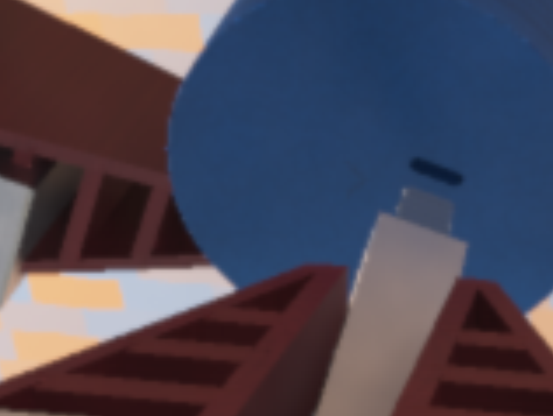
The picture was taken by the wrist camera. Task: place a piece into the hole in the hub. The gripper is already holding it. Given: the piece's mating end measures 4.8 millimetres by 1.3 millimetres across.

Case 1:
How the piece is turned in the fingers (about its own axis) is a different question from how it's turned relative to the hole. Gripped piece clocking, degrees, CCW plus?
-19°
